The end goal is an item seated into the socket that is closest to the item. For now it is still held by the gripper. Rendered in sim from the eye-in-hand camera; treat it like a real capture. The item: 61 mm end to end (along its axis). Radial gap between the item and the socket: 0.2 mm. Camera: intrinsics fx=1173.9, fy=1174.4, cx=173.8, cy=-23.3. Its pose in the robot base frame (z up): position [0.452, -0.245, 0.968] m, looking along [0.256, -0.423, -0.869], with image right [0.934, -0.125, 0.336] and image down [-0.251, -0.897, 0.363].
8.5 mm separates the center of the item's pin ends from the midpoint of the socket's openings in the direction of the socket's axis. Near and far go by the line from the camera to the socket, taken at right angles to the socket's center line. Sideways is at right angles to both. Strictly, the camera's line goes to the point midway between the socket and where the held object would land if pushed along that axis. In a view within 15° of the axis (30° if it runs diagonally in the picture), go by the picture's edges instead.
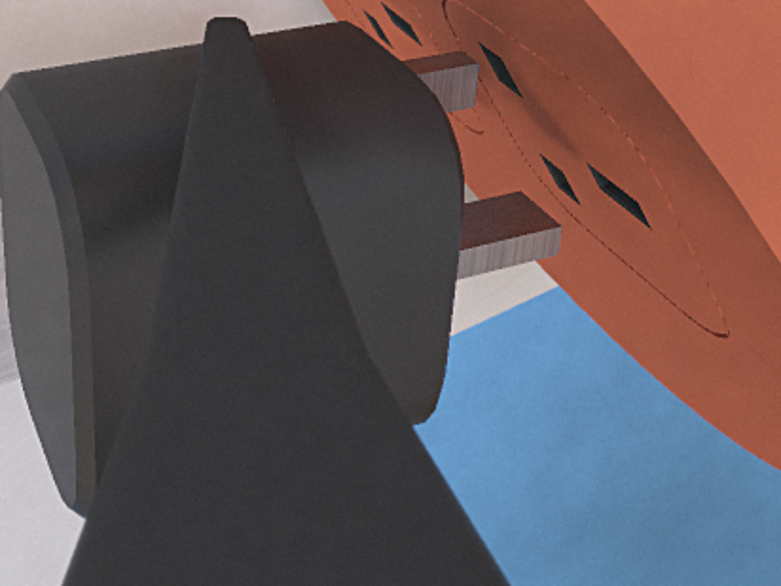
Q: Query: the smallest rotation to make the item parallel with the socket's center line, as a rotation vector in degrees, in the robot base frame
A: [0, -1, 33]
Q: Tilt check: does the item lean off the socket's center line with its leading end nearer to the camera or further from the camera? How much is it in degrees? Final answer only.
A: Further, 26 deg
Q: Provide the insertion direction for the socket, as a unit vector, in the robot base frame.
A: [0.91, 0.42, 0.00]
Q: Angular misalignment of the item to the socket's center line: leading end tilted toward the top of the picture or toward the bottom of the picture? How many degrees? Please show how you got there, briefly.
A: Leading end at (505, 189)
50 mm back along its center line: (126, 273)
If it were straight, that would be at (188, 438)
The difference has a component of 155.1 px toward the top of the picture
At about 8.77 px/mm, that's 155.1 / 8.77 = 17.7 mm
Its back end leans asin(17.7 / 50) = 21° that way, so its leading end points toward the bottom of the picture
Final answer: Down, 21 deg
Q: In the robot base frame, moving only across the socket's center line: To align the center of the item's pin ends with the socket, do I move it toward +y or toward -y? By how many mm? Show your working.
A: Move toward the bottom of the picture ≈ 2.9 mm, along [0.28, -0.61, 0.74]
Move further from the camera ≈ -2.6 mm, along [0.31, -0.67, -0.67]
y: 2.9 × -0.61 + -2.6 × -0.67 = 0.0 mm
Final answer: 0.0 mm
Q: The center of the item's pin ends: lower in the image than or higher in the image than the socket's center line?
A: Higher
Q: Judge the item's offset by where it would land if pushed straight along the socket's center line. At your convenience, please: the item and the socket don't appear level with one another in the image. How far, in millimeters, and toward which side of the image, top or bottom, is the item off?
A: Toward the top, 2.9 mm
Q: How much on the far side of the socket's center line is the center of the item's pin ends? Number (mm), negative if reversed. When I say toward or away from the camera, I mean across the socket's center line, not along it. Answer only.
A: +2.6
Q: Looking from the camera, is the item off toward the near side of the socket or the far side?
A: Far side
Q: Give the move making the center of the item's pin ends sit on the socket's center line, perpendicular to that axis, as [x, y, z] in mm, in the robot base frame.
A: [0.0, 0.0, 3.9]
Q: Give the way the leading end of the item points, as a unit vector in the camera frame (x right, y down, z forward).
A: [0.94, -0.13, 0.32]
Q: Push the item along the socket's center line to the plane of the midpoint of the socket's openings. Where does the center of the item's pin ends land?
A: (558, 147)
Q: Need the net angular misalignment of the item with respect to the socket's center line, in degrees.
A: 33 deg
